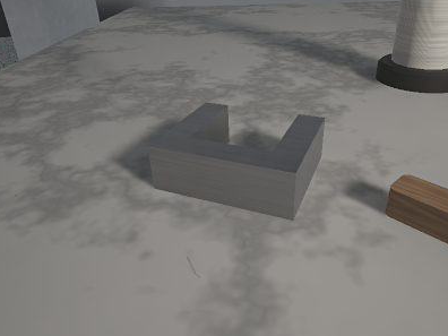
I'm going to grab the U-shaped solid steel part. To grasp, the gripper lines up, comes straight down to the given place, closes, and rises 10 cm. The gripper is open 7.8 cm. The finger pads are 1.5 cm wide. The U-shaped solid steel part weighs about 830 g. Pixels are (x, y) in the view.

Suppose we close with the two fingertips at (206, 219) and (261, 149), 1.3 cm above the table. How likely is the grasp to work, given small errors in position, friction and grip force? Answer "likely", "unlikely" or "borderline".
likely
